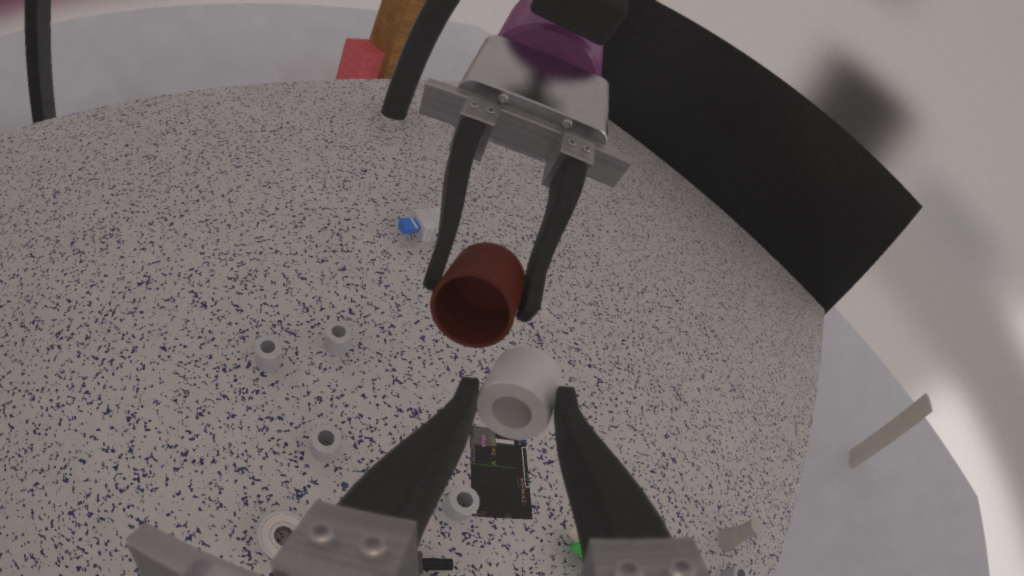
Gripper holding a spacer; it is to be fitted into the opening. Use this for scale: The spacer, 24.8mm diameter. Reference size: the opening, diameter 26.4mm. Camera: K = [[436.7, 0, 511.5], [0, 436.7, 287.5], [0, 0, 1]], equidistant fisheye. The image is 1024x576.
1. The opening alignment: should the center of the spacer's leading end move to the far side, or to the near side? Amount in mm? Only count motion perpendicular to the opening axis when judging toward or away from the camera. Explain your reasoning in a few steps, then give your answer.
Leading end at (527, 376), opening at (471, 311)
Gap along the axis ≈ 2.8 mm
Pushed straight in, it lands at (528, 371)
Its miss has a component of 39.8 px to the far side
Scale that way ≈ 2.36 px/mm
Offset = 39.8 / 2.36 = 16.9 mm
Answer: 16.9 mm to the near side
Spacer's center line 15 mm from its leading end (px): (516, 401)
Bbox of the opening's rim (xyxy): [434, 276, 509, 344]
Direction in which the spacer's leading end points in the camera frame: [0.27, -0.39, 0.88]
